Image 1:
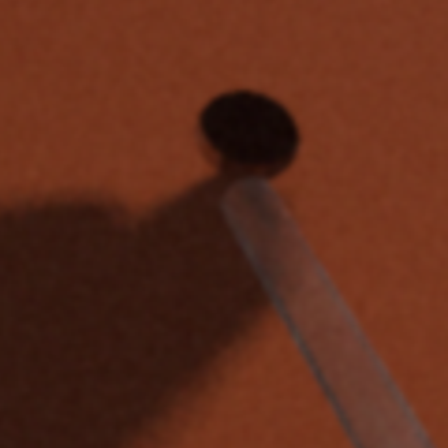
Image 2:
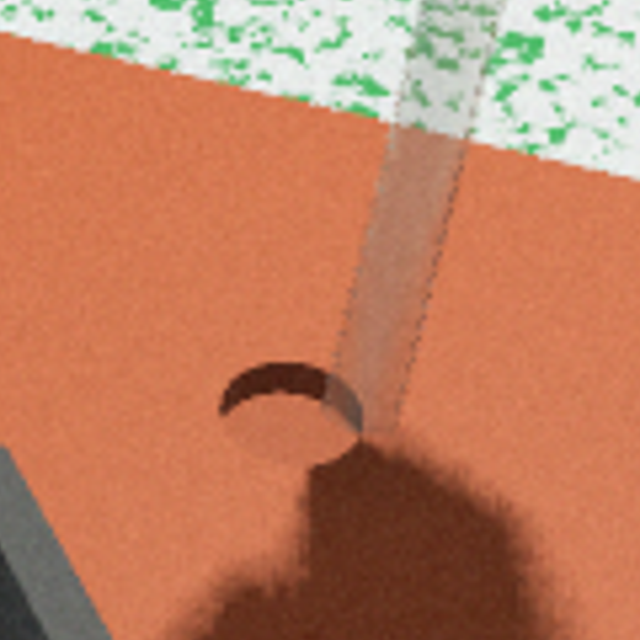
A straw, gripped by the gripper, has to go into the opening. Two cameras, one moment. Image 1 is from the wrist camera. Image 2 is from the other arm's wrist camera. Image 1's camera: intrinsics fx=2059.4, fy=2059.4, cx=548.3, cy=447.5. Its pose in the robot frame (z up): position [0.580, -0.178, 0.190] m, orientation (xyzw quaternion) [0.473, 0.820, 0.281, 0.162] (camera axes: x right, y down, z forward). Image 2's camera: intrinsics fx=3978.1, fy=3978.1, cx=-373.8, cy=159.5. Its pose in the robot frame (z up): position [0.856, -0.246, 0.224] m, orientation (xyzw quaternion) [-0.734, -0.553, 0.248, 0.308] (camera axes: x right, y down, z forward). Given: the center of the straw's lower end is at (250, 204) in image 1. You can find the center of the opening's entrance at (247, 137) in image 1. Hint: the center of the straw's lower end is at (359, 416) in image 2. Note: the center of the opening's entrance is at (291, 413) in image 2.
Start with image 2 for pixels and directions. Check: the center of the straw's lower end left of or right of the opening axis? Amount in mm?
5 mm right
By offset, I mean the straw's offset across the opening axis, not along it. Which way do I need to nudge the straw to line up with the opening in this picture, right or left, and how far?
Left, 5 mm
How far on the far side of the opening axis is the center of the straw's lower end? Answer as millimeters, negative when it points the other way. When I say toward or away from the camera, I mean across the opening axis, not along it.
-3
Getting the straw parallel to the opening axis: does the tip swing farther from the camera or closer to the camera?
farther
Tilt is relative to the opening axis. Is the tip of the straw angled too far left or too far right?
Too far left
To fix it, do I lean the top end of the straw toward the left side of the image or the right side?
Left side
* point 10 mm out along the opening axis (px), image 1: (234, 189)
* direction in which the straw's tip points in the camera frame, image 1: [-0.35, -0.48, 0.80]
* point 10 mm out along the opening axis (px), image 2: (304, 315)
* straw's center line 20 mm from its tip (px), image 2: (423, 160)
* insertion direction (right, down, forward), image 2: [0.02, 0.73, 0.69]
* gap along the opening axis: 4 mm
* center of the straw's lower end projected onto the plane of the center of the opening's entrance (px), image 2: (354, 450)
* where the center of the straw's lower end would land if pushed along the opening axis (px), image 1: (254, 185)
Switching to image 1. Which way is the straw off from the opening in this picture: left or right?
right
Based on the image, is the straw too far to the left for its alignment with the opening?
No
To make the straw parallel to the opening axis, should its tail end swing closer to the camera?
no
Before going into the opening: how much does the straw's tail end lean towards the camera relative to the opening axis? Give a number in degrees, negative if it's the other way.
12
